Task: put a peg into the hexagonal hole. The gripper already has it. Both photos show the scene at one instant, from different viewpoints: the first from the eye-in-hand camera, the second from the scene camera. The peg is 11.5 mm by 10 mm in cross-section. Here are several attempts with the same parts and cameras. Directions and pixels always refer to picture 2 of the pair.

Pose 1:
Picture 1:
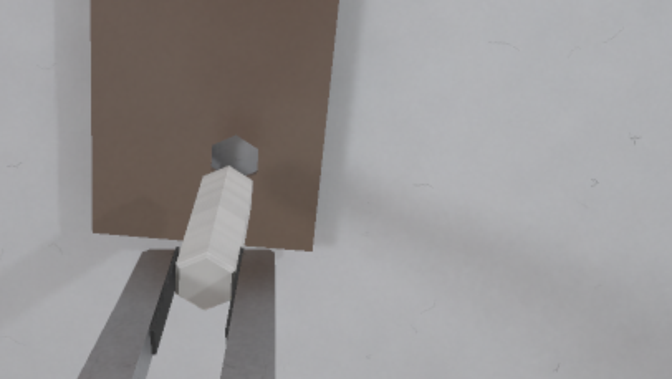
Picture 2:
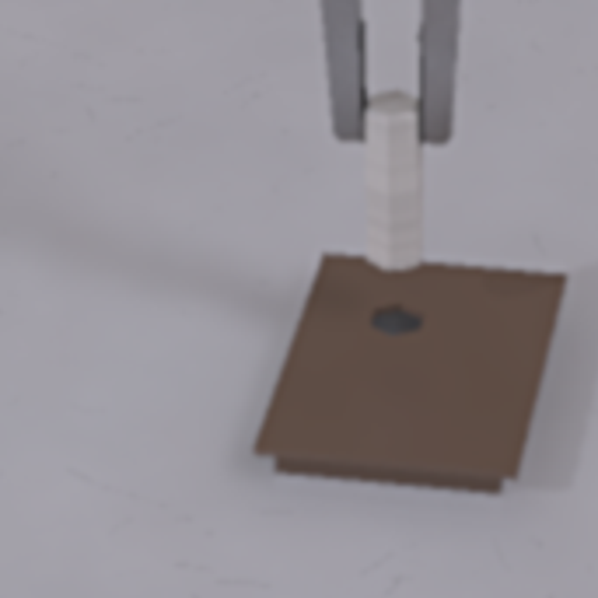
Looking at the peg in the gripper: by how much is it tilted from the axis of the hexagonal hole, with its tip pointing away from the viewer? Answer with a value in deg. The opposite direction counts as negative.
0.2
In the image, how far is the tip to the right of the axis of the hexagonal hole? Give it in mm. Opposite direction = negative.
0
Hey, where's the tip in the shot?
[395, 257]

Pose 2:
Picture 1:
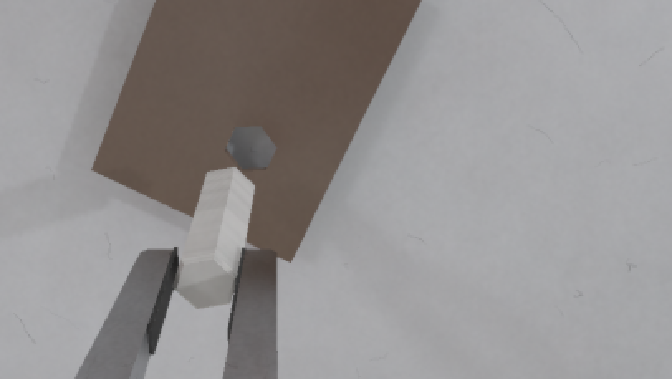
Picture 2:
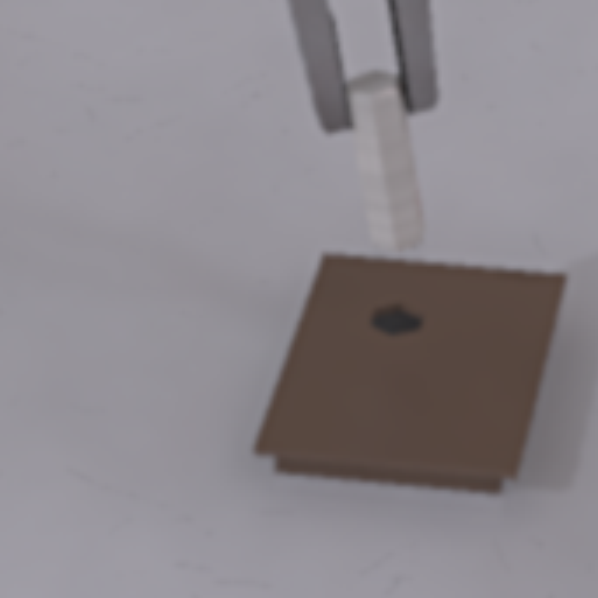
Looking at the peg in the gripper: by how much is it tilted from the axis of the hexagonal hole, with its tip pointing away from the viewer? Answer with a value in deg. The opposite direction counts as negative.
-2.3
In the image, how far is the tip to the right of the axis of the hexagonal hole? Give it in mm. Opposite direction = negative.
1
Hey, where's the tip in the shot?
[399, 239]

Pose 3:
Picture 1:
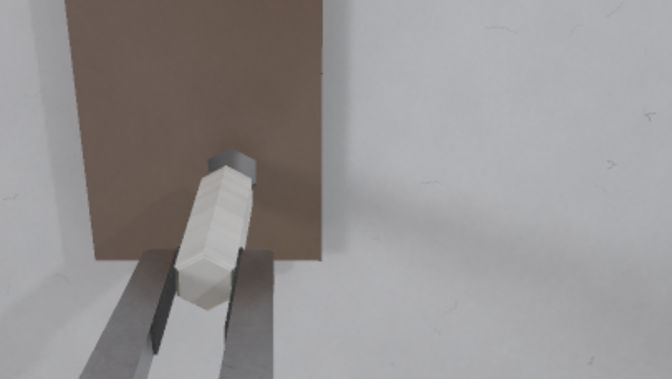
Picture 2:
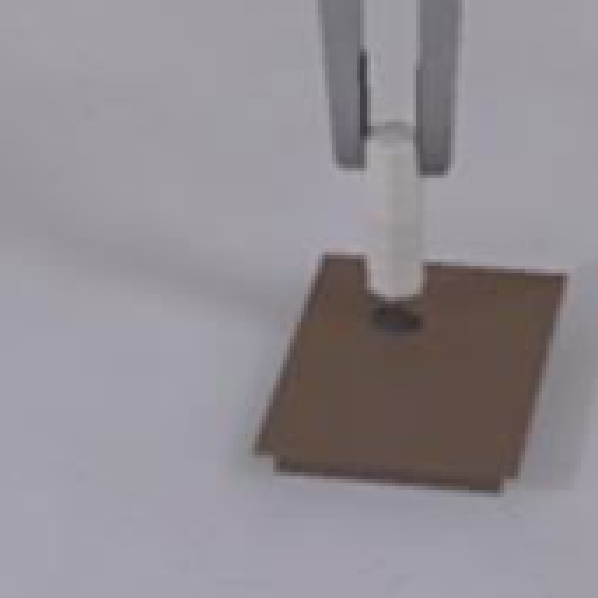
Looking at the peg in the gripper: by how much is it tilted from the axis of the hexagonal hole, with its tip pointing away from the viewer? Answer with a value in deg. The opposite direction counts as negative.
0.0
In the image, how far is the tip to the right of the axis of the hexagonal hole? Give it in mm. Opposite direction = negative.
0
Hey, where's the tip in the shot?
[396, 286]
